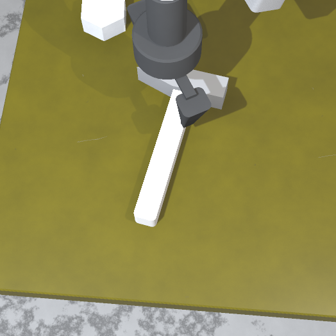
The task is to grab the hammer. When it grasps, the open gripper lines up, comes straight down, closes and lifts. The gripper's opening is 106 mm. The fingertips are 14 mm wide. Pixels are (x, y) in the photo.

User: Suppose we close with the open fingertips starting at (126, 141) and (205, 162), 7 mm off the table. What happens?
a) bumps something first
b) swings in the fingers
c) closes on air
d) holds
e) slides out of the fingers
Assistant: b
